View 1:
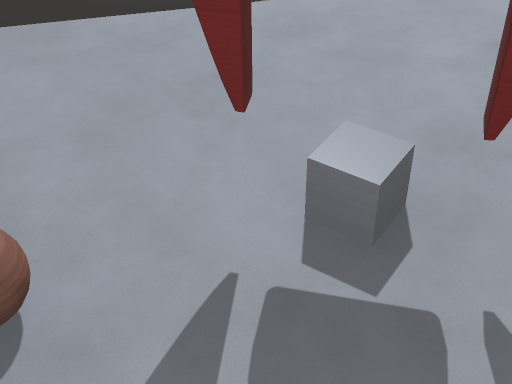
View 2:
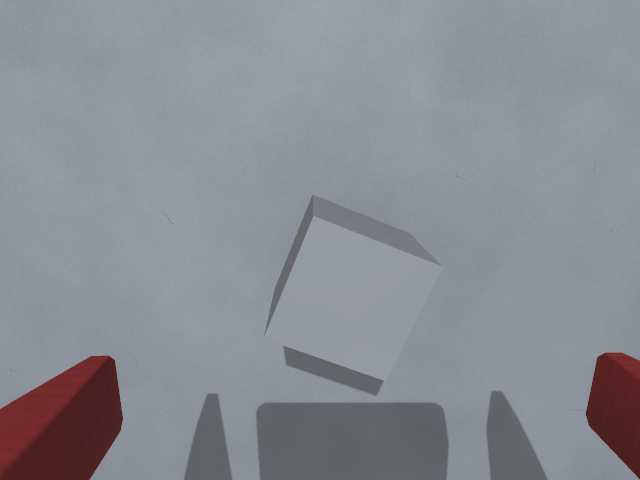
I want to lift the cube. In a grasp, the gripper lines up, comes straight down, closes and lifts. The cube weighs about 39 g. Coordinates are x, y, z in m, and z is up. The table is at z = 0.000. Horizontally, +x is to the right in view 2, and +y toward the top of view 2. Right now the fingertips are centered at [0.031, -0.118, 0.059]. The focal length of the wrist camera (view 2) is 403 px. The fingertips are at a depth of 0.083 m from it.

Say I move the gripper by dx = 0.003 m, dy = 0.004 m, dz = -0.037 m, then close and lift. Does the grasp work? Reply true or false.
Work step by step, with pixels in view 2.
Open fingertips: [187, 299] and [520, 298]
Their height above the table: 0.022 m
Way in: clear.
The fingers overlap it by 0.014 m from their tips.
Width at the pads: 0.041 m
Once gripped, the pads press on it about 10° from head-on.
Weight: about 39 g
Center of mass: [345, 279], 0.005 m horizontally from the middle of where it's gripped
The pads can hold that.
Answer: true
